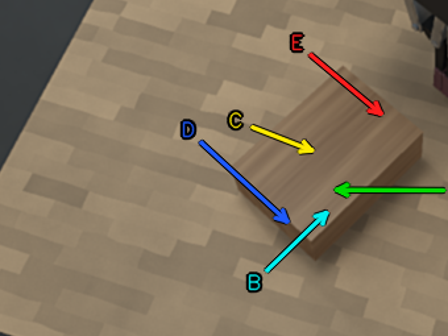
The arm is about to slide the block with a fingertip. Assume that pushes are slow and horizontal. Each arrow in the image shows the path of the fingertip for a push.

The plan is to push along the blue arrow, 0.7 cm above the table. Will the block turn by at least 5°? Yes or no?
Yes
